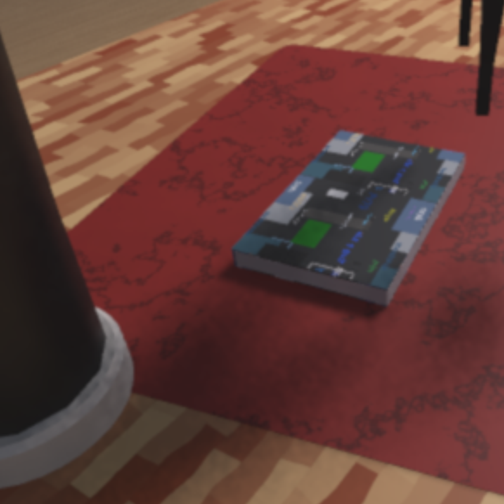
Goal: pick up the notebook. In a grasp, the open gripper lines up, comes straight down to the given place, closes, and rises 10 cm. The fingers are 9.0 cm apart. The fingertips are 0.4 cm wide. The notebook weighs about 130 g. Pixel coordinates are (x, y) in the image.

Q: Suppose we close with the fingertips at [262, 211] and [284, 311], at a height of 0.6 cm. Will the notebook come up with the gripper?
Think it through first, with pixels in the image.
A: Way in: clear.
The fingers overlap it by 0.6 cm from their tips.
They meet a corner or a slope.
That's too steep for friction to hold.
Answer: No
